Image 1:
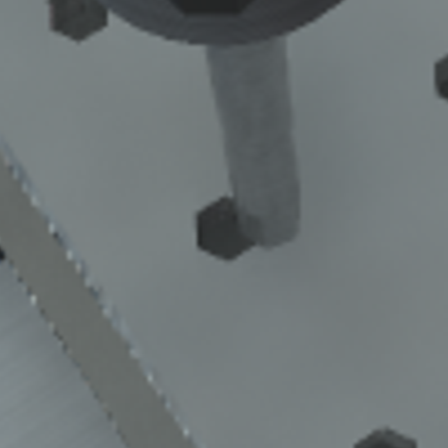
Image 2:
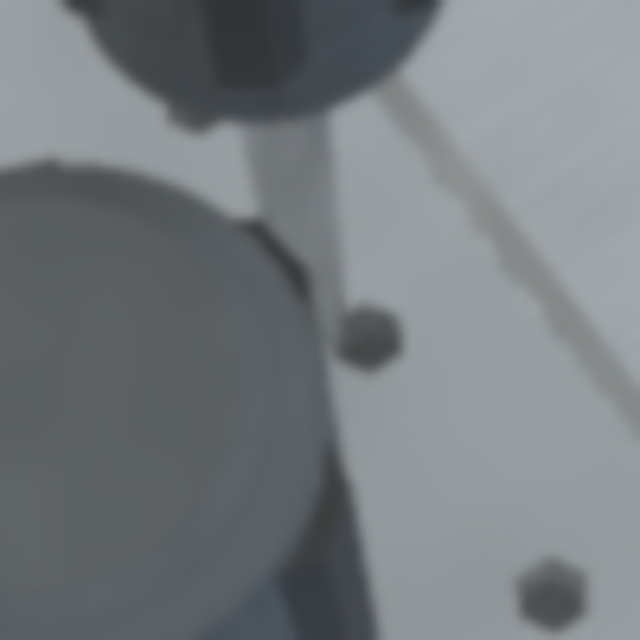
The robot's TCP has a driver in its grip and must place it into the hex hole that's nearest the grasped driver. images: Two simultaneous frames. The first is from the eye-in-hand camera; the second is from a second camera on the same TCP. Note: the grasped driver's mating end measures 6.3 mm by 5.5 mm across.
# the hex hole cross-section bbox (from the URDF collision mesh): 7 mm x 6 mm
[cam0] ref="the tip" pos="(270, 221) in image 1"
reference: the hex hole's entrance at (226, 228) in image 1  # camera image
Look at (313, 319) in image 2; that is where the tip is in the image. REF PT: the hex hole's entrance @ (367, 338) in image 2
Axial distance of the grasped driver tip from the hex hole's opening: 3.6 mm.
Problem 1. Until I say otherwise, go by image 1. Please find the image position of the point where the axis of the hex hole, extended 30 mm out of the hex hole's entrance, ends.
(209, 125)
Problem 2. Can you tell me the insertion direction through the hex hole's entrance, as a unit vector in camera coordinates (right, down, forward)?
[-0.02, 0.30, 0.95]
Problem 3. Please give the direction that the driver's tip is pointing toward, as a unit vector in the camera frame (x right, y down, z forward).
[0.00, 0.33, 0.94]
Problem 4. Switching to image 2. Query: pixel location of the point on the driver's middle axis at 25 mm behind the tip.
(297, 210)
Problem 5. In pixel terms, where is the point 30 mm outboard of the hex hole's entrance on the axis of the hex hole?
(348, 194)
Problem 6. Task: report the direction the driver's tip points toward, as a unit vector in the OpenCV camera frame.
[0.00, 0.33, 0.94]
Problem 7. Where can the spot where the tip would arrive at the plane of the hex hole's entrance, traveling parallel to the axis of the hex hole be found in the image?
(316, 334)
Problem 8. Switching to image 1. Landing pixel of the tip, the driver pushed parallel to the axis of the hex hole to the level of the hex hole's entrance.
(271, 232)
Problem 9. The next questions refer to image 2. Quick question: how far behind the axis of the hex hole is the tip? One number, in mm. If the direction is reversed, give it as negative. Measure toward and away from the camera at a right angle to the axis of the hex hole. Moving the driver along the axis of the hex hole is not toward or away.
+1.0
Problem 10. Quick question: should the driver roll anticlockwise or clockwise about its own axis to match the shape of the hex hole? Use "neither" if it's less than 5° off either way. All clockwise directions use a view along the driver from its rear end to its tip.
Anticlockwise
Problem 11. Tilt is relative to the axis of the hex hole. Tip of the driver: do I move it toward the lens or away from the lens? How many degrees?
Toward the lens, 2°
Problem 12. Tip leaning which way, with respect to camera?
Away from the camera.
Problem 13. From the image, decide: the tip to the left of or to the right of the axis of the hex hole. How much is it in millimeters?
4.4 mm left
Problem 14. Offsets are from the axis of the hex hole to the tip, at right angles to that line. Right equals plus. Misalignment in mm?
-4.4 mm
